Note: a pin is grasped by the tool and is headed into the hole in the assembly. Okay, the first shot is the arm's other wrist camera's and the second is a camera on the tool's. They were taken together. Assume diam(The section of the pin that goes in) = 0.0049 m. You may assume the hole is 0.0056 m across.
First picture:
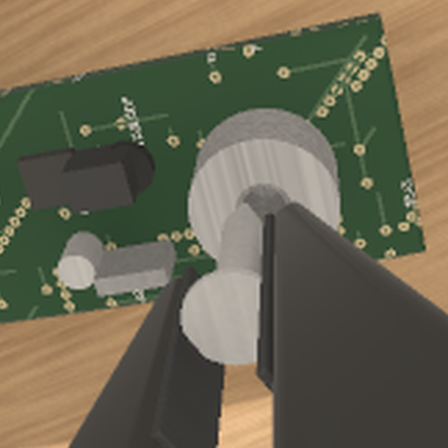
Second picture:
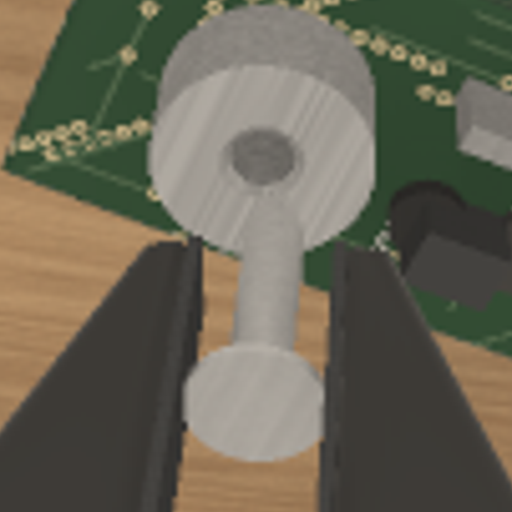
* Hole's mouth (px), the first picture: (264, 209)
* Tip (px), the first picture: (245, 205)
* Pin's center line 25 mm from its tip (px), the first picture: (236, 299)
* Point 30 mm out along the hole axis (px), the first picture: (255, 338)
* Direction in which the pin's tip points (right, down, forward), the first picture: [0.00, -0.19, 0.98]
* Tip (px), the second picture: (280, 184)
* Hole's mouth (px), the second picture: (262, 163)
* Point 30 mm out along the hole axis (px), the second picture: (245, 383)
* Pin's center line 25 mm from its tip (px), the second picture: (259, 370)
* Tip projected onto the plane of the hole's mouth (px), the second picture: (280, 183)
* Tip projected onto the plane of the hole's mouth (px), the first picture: (245, 204)
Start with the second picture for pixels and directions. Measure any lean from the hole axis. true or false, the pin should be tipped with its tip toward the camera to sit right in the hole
false
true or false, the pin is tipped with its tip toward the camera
true
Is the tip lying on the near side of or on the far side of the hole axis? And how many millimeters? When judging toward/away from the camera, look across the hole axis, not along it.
Far side, 1.9 mm
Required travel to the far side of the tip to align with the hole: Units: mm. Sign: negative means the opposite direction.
-1.9
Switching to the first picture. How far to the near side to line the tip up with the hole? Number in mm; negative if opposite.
-0.5
